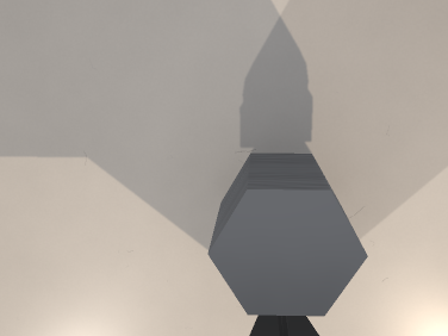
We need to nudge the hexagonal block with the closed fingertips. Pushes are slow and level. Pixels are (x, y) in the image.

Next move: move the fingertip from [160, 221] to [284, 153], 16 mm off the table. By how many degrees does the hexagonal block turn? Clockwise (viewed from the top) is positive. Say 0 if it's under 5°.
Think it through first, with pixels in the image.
In the image, it goes mostly right.
The center of mass is at [283, 225]. Projected to the push's height, it's at [282, 220].
The push's line passes above the center of mass.
Pushing right, above the center of mass, turns it clockwise.
Answer: 60
